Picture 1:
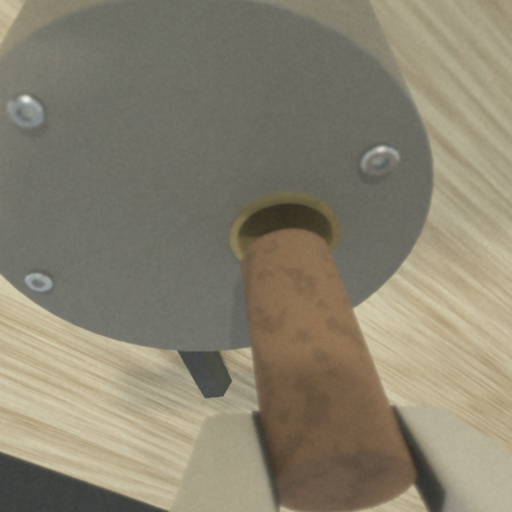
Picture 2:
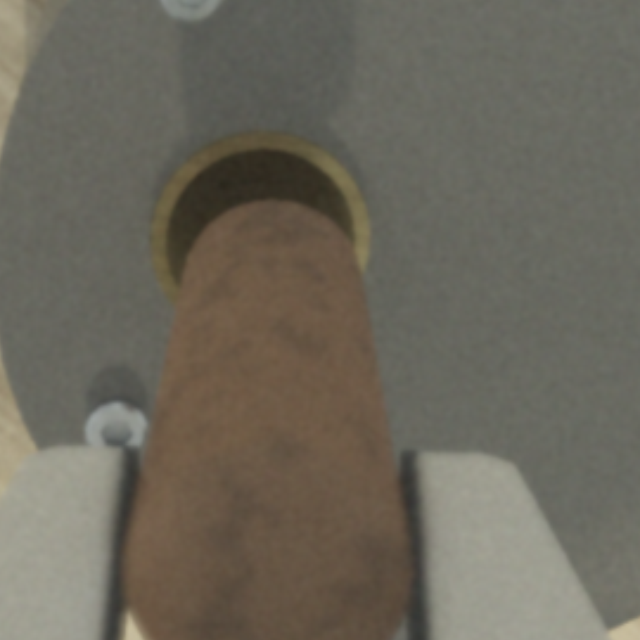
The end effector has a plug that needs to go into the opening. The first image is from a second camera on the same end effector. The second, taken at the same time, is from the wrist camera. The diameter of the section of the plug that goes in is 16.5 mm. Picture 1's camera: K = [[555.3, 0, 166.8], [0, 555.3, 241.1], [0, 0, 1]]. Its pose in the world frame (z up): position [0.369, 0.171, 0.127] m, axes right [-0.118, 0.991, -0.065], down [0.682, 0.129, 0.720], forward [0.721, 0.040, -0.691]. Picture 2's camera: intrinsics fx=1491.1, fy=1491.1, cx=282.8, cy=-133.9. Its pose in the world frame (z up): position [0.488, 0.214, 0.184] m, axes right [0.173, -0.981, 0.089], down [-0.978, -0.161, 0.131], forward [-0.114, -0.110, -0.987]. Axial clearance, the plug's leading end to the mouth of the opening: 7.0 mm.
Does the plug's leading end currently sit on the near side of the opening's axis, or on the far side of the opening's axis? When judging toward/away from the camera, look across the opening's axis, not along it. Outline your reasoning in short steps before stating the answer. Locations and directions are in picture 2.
Picture 2: tip at (272, 284), opening at (260, 240)
Picture 1: tip at (285, 262), opening at (284, 238)
Let g be the gap along the axis, d the offset away from picture 2's camera, and s the offset to the right in picture 2
s ≈ 0.3 mm
In picture 2 it looks 3.8 mm out along the axis: 0.38 g + 0.93 d = 3.8
In picture 1 it looks 4.2 mm out along the axis: 0.72 g - 0.69 d + 0.01 s = 4.2
Solving: g = 7.0 mm, d = 1.2 mm
Answer: Far side
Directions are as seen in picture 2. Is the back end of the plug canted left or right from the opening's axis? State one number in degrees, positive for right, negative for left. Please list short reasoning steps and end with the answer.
Tip at (272, 284)
30 mm back along its center line: (269, 492)
If it were straight, that would be at (310, 470)
The difference has a component of 44.8 px left
At about 15.2 px/mm, that's 44.8 / 15.2 = 2.9 mm
Its back end leans asin(2.9 / 30) = 6° that way, so its tip points right
Answer: -6
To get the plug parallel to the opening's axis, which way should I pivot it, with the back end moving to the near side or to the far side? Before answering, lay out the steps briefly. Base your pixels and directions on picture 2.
If it were straight, the plug would be seen about 24° from end-on
It's seen about 26° from end-on
Its back end leans 26 - 24 = 2° to the far side, so its tip points to the near side
Answer: Near side
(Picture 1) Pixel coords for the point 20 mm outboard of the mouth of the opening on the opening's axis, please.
(294, 328)
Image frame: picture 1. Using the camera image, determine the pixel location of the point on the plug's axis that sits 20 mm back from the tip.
(309, 359)
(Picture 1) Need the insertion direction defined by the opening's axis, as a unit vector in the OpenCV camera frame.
[0.07, -0.72, 0.69]
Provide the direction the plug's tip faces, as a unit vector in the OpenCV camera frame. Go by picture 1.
[-0.02, -0.68, 0.73]
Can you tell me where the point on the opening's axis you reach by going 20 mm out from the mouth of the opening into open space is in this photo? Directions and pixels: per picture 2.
(280, 338)
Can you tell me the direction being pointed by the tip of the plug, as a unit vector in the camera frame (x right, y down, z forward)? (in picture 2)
[0.00, -0.18, 0.98]
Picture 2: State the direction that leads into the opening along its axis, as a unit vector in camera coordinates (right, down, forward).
[-0.09, -0.13, 0.99]
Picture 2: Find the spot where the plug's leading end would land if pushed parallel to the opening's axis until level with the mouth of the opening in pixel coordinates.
(266, 253)
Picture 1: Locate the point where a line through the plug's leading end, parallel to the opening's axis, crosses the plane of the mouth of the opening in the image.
(282, 233)
